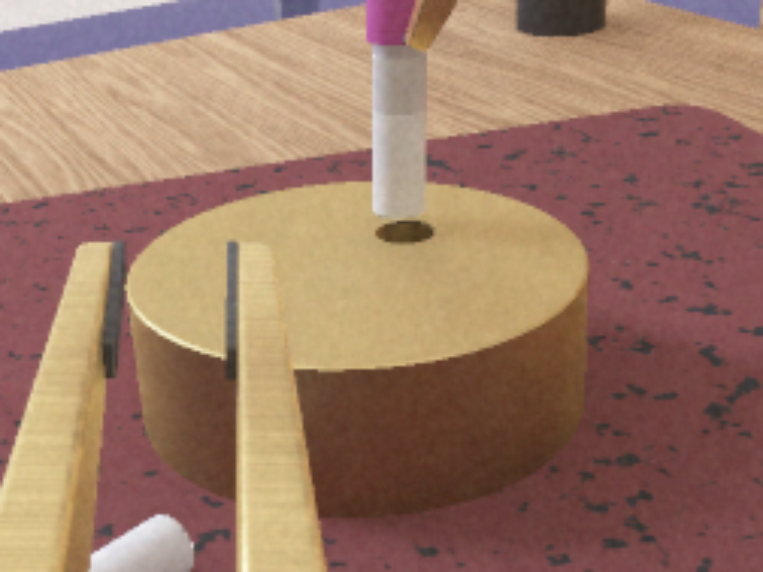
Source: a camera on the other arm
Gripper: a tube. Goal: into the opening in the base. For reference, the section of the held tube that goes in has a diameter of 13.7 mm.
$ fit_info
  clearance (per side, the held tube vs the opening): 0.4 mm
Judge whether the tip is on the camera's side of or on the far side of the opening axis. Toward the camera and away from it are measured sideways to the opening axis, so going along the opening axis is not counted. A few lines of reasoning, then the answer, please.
Tip at [398, 213], opening at [405, 232]
Gap along the axis ≈ 3.6 mm
Pushed straight in, it lands at [398, 225]
Its miss has a component of 6.4 px away from the camera
Scale that way ≈ 1.45 px/mm
Offset = 6.4 / 1.45 = 4.4 mm
Answer: far side
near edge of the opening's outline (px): [406, 242]
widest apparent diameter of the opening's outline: 56 px
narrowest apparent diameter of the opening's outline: 21 px
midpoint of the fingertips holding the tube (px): [395, 38]
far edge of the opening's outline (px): [405, 221]
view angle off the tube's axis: 72°
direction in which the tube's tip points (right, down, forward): [0.04, 0.92, 0.38]
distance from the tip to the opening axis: 4.8 mm
